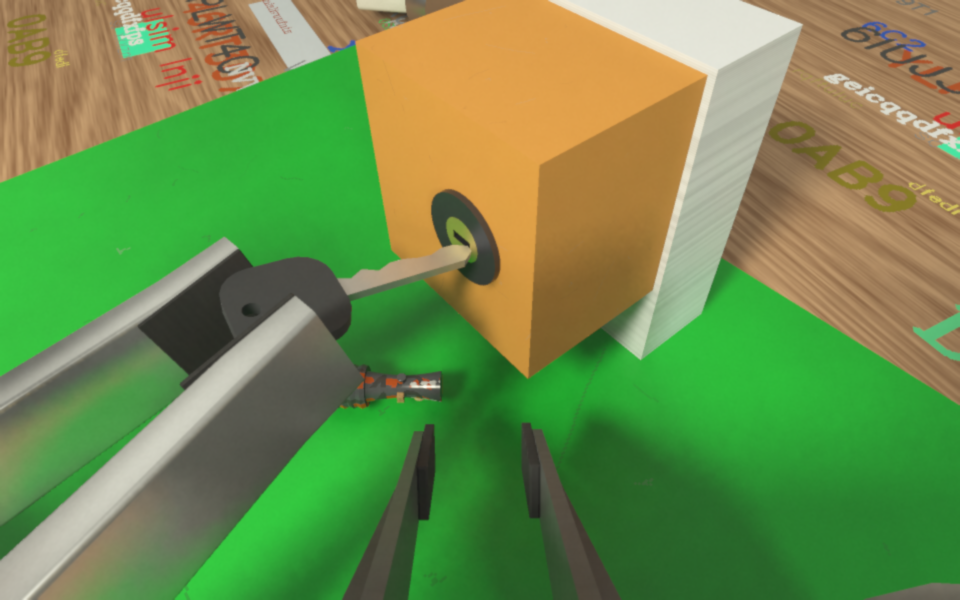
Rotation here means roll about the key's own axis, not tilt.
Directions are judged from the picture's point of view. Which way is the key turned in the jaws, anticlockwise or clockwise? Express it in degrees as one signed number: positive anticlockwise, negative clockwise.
-17

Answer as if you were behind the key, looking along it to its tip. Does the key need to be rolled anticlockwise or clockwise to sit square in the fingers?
anticlockwise
